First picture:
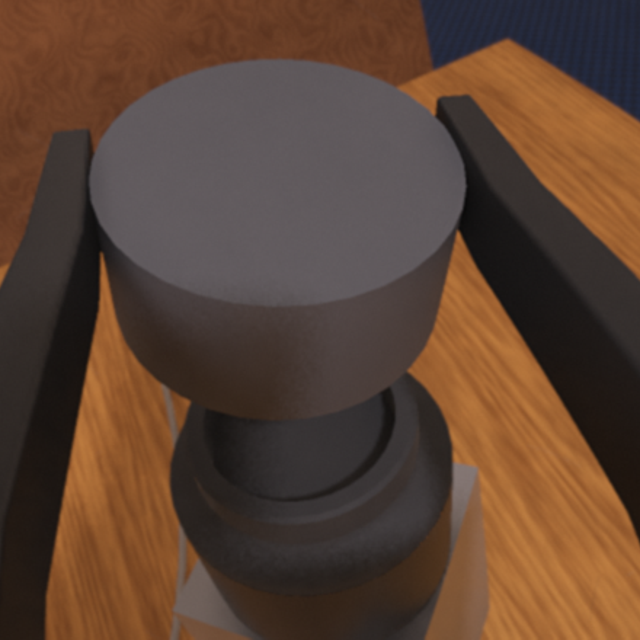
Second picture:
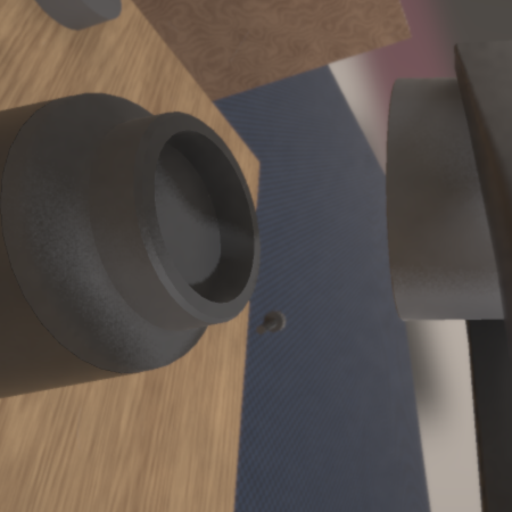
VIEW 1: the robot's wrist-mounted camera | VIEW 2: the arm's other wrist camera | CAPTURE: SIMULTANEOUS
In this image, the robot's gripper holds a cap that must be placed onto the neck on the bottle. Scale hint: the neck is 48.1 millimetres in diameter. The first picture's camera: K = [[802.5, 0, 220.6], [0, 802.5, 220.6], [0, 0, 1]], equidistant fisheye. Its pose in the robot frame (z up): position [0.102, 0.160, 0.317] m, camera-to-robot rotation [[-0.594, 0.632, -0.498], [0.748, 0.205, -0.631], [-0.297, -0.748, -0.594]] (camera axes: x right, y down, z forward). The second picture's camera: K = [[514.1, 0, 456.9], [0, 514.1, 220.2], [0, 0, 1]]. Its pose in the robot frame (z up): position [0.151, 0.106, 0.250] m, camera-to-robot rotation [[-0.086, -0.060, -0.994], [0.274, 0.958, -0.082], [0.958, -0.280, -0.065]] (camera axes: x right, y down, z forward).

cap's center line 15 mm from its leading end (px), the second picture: (471, 199)
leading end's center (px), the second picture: (402, 200)
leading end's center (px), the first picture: (276, 282)
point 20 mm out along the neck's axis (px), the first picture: (282, 354)
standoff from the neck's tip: 43.7 mm
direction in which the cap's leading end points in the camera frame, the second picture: [-1.00, 0.02, 0.00]

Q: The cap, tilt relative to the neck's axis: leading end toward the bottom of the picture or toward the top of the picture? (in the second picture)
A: up

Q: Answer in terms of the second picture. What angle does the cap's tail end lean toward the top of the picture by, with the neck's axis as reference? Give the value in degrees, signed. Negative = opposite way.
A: -10
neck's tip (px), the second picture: (212, 216)
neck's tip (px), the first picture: (297, 416)
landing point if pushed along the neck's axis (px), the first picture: (313, 433)

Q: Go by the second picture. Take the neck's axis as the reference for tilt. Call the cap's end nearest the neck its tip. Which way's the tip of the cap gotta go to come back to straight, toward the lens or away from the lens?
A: Away

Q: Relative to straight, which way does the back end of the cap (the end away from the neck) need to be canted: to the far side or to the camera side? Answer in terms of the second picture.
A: Camera side
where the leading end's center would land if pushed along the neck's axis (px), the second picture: (210, 238)

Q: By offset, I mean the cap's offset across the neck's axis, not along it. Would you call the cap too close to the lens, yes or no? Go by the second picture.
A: Yes

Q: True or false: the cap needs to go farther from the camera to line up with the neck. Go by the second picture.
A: True

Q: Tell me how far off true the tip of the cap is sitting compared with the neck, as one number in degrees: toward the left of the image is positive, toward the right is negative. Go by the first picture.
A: 10°

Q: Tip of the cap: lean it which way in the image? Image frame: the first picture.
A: Right
